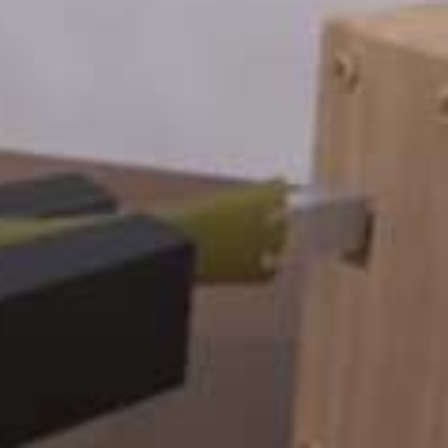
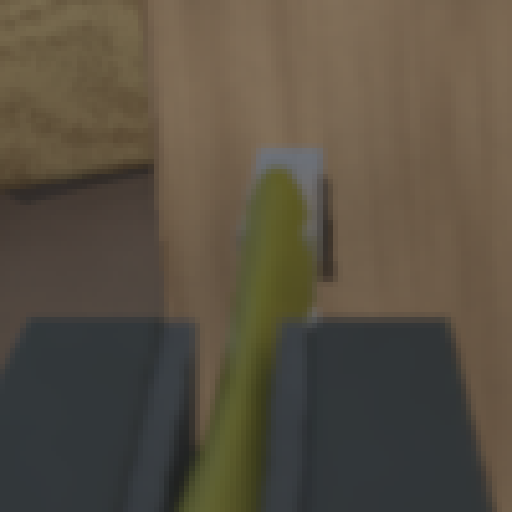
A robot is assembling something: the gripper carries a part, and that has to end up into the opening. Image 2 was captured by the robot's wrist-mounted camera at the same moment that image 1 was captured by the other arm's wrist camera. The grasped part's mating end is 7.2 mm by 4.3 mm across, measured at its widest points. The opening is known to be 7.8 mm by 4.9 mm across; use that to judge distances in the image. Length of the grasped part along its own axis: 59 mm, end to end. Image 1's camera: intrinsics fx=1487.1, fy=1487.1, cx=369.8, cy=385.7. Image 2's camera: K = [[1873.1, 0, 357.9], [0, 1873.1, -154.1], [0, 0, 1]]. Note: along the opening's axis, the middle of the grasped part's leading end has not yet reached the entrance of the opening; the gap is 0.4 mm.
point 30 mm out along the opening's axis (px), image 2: (278, 458)
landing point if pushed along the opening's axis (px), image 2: (291, 195)
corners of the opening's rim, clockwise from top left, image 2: (257, 180), (328, 176), (335, 281), (264, 285)
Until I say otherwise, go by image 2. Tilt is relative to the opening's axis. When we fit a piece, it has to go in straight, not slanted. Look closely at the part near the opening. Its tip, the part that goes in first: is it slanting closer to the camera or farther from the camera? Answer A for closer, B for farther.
B
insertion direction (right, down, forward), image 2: [0.00, -0.21, 0.98]
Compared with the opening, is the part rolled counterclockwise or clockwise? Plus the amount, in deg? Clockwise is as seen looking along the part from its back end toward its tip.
clockwise, 3.2°
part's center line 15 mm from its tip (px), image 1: (265, 231)
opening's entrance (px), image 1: (357, 236)
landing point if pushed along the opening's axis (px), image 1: (358, 216)
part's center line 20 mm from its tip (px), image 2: (270, 311)
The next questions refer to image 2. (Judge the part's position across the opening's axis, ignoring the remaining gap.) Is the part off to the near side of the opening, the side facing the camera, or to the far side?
near
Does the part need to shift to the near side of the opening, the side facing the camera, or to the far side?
far
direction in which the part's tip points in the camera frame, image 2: [0.03, -0.15, 0.99]
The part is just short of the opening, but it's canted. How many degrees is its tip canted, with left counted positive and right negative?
-1.9°
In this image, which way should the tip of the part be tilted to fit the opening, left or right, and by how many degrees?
Left, 1.9 degrees
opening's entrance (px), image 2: (296, 231)
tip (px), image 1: (355, 217)
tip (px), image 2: (291, 197)
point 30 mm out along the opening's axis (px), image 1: (169, 287)
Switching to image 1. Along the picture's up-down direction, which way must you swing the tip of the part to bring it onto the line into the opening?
Upward
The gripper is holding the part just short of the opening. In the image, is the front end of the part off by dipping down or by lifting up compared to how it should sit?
down
